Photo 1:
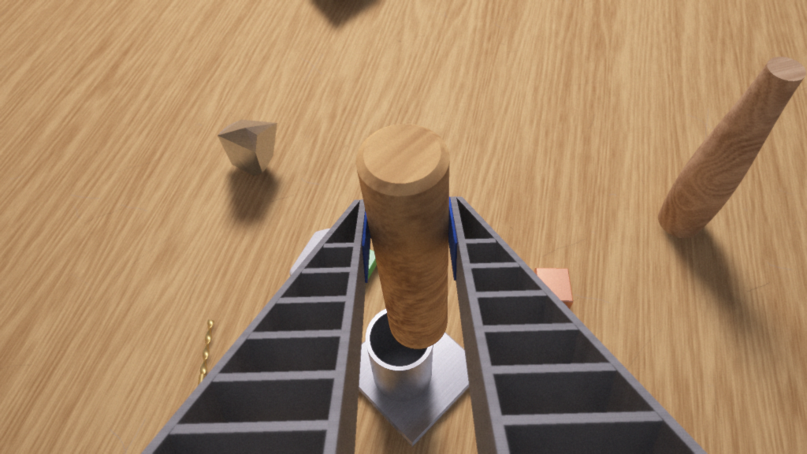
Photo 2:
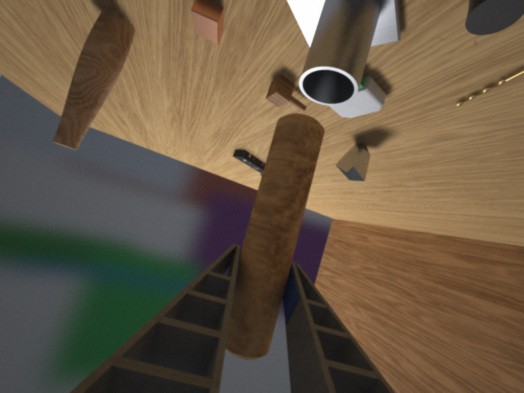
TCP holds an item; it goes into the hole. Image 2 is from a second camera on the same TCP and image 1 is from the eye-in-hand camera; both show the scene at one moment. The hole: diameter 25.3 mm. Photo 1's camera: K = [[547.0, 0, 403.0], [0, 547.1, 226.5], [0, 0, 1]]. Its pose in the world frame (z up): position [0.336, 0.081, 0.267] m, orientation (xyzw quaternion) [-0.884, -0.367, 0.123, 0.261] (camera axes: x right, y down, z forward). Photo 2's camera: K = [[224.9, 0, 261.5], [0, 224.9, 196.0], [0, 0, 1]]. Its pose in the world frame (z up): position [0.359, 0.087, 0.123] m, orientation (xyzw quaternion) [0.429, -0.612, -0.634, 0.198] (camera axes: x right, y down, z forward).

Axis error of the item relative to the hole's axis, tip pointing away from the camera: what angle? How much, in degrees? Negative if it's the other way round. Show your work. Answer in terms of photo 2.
If it were straight, the item would be seen about 64° from end-on
It's seen about 64° from end-on
Its tail end leans 64 - 64 = 0°
=> 0

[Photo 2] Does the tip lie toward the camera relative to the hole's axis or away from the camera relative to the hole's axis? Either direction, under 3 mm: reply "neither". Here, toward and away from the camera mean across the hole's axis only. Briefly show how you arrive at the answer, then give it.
Photo 2: tip at (301, 124), hole at (327, 88)
Photo 1: tip at (418, 323), hole at (399, 337)
Let g be the gap along the axis, d the offset away from photo 2's camera, and s the offset to the right in photo 2
s ≈ -6.7 mm
In photo 2 it looks 16.2 mm out along the axis: 0.82 g + 0.57 d + 0.02 s = 16.2
In photo 1 it looks 4.6 mm out along the axis: 0.38 g + 0.92 d - 0.14 s = 4.6
Solving: g = 24.1 mm, d = -6.0 mm
=> toward

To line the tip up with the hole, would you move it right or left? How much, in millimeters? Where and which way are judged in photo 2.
right, 6.7 mm

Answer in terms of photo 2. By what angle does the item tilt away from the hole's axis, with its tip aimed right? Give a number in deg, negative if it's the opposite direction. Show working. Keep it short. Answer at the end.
Tip at (301, 124)
50 mm back along its center line: (272, 231)
If it were straight, that would be at (268, 229)
The difference has a component of 4.2 px right
At about 2.34 px/mm, that's 4.2 / 2.34 = 1.8 mm
Its tail end leans asin(1.8 / 50) = 2° that way, so its tip points left
=> -2
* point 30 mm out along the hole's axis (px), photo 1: (397, 306)
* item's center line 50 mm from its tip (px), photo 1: (412, 256)
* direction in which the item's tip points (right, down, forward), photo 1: [0.06, 0.55, 0.83]
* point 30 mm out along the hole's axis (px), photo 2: (310, 144)
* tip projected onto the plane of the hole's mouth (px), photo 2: (316, 77)
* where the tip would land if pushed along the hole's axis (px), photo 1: (418, 346)
